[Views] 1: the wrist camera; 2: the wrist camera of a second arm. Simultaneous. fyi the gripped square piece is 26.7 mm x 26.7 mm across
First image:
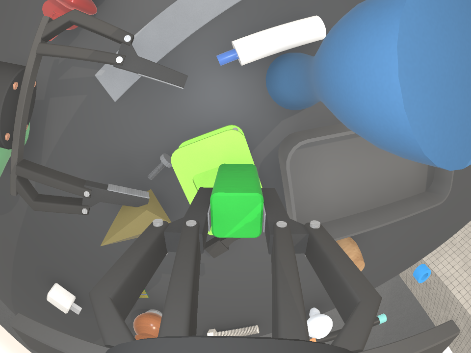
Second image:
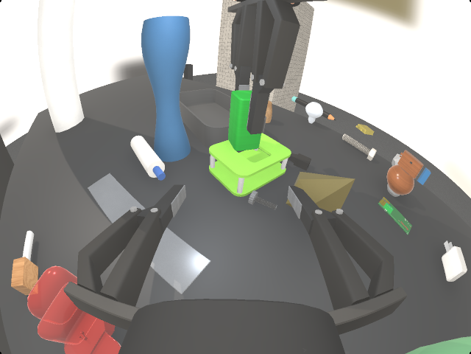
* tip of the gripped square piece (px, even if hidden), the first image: (237, 181)
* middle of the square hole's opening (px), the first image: (215, 187)
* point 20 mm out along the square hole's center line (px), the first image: (213, 199)
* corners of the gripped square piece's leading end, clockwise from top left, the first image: (220, 164), (255, 165), (254, 197), (220, 196)
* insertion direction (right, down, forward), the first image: [-0.02, -0.35, 0.94]
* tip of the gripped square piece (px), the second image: (243, 143)
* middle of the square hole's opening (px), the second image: (253, 152)
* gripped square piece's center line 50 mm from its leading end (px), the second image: (248, 97)
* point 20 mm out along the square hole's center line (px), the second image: (256, 134)
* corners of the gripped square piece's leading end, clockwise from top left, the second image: (228, 138), (249, 136), (258, 148), (235, 151)
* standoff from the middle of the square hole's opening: 1.0 mm
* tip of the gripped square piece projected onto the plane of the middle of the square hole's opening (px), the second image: (242, 144)
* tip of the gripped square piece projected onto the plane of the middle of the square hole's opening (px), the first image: (237, 180)
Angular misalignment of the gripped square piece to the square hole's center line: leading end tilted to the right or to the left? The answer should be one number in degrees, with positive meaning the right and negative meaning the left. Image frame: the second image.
0
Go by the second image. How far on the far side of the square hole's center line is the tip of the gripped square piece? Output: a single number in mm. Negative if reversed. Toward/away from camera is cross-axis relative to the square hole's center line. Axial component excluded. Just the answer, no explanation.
11.9
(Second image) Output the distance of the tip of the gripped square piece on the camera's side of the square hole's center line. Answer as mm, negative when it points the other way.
-11.9
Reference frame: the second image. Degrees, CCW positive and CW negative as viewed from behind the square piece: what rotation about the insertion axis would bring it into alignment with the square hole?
20°
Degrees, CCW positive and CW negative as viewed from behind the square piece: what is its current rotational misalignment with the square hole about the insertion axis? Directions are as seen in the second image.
-20°
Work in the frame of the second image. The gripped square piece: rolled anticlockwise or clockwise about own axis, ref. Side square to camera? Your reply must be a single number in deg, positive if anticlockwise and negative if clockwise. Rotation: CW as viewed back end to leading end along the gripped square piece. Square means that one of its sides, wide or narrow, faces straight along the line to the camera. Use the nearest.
25
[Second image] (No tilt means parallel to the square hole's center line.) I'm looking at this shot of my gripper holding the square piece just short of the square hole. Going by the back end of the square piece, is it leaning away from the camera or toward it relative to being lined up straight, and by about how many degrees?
Toward the camera, 2°
